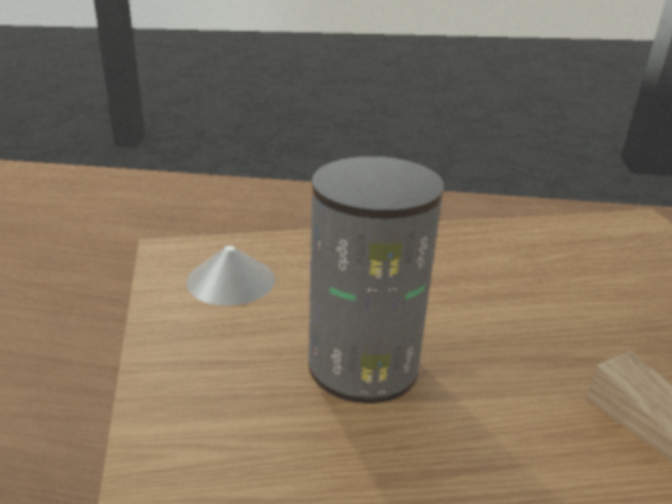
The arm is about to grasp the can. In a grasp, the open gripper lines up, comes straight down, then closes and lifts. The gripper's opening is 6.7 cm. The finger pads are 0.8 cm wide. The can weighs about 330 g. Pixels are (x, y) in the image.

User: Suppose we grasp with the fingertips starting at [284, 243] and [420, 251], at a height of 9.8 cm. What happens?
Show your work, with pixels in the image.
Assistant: Way in: clear.
The fingers overlap it by 2.4 cm from their tips.
They meet a corner or a slope.
That's too steep for friction to hold.
Answer: It slips out as the fingers close.
